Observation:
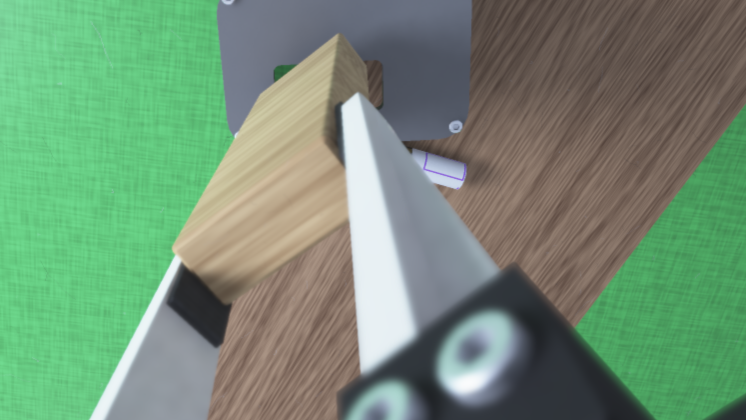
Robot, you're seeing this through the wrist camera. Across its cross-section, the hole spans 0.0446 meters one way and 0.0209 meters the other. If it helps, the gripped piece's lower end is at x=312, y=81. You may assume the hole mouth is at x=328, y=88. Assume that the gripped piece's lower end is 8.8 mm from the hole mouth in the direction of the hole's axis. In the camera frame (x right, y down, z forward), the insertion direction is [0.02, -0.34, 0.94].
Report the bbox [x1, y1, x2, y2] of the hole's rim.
[272, 59, 383, 115]

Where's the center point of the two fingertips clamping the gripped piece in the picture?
x=286, y=186

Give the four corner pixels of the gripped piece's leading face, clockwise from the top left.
x=262, y=95, x=340, y=35, x=363, y=66, x=286, y=125

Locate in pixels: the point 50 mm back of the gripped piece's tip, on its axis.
x=303, y=114

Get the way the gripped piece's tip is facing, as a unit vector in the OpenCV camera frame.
[0.07, -0.35, 0.93]

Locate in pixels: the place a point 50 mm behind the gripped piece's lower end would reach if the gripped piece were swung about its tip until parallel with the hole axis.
x=311, y=113

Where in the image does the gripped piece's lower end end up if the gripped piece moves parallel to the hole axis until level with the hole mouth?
x=312, y=77

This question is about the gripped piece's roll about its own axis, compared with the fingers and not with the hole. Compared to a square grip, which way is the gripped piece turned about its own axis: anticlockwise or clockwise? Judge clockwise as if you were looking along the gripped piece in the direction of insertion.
clockwise

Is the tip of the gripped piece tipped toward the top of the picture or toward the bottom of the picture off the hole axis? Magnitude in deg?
0 degrees

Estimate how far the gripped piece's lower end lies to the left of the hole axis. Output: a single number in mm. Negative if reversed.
7

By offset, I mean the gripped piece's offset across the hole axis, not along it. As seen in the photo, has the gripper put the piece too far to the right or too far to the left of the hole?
It has put it too far to the left.

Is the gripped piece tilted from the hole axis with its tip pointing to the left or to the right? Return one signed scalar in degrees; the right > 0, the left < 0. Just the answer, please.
3

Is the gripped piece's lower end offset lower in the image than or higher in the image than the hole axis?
higher

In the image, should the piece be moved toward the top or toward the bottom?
Bottom

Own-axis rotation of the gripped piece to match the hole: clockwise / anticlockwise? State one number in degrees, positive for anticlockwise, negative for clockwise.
-35

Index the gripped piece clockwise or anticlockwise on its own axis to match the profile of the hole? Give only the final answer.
clockwise

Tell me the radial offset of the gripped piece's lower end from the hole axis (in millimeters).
8 mm
